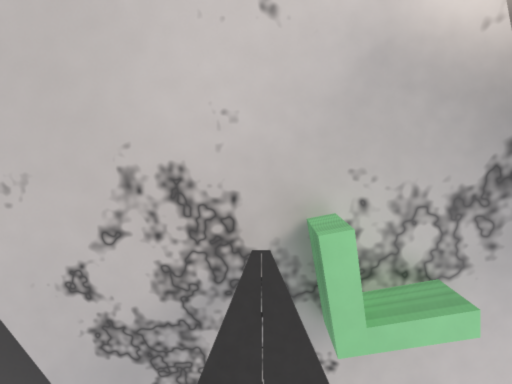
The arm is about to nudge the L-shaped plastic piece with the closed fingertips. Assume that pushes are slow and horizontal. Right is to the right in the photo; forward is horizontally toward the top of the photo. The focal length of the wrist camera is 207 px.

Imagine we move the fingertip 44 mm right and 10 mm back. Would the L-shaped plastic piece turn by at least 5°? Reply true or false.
true

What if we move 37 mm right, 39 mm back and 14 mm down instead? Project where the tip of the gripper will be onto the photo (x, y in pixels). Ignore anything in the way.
(315, 304)

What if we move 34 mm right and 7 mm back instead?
(320, 272)

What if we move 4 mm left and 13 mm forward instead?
(253, 238)

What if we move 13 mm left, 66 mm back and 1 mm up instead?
(239, 356)
